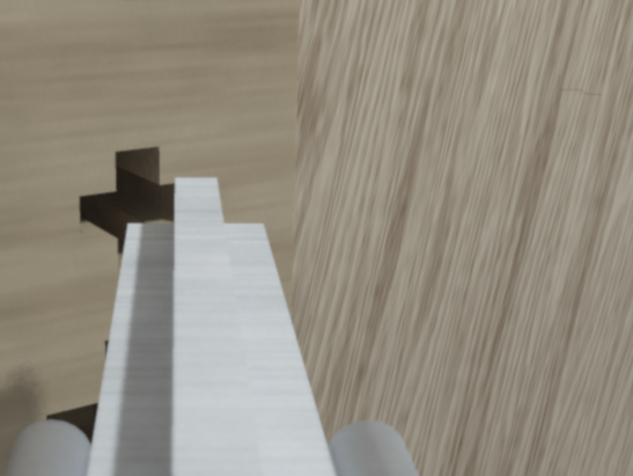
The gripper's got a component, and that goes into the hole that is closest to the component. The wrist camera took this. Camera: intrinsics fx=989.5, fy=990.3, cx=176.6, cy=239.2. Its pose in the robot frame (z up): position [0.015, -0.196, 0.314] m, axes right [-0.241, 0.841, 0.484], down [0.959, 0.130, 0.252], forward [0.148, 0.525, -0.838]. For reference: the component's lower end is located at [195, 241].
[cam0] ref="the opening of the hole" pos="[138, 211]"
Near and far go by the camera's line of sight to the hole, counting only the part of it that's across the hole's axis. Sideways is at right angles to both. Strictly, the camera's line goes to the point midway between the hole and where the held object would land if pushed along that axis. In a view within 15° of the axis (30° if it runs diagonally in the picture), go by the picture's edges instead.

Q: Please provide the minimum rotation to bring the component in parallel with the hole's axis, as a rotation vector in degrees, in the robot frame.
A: [-28, -9, 0]
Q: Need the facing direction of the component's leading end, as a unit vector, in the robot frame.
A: [-0.15, 0.46, -0.87]
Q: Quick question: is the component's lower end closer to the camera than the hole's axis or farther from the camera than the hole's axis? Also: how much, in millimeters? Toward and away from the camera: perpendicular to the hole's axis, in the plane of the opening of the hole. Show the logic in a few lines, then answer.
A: Leading end at [195, 241], hole at [138, 211]
Gap along the axis ≈ 44.5 mm
Pushed straight in, it lands at [115, 200]
Its miss has a component of 25.8 px closer to the camera
Scale that way ≈ 3.11 px/mm
Offset = 25.8 / 3.11 = 8.3 mm
Answer: 8.3 mm closer
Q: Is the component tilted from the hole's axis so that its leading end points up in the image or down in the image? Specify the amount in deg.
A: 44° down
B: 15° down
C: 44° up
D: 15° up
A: D
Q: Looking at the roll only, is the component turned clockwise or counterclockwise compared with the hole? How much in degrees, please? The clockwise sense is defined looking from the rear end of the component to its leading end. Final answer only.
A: 0°
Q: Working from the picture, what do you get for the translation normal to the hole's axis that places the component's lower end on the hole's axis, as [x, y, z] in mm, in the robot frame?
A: [1.9, 8.1, 0.0]
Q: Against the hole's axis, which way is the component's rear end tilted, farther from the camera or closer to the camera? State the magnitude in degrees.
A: 25° closer
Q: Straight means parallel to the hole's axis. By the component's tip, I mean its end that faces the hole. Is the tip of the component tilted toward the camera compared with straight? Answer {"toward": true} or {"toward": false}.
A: {"toward": false}
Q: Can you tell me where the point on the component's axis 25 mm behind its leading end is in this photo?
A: [197, 277]
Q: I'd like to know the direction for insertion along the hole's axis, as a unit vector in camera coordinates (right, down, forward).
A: [-0.48, -0.25, 0.84]
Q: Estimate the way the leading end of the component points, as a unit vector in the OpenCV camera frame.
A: [0.00, -0.30, 0.95]
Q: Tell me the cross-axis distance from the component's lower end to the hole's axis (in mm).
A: 8.3
